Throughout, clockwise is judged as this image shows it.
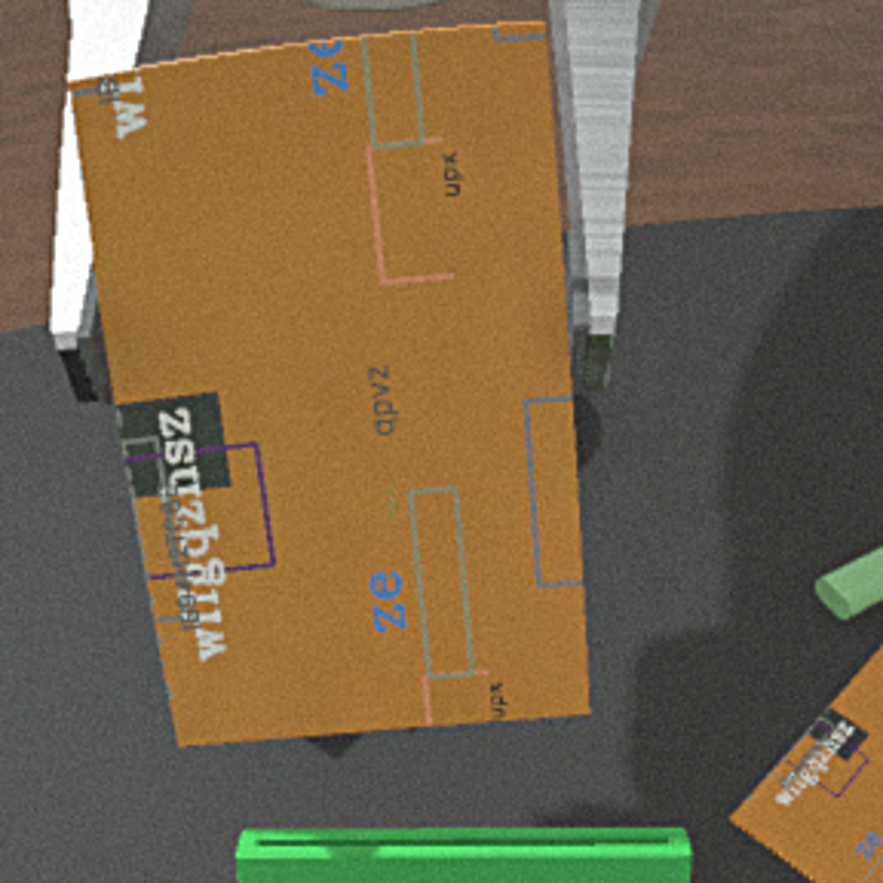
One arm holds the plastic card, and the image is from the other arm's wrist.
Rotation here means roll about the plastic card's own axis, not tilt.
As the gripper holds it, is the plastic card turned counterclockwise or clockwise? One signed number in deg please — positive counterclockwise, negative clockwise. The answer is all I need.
0.0

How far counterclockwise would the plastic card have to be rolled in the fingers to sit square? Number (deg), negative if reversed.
0.0
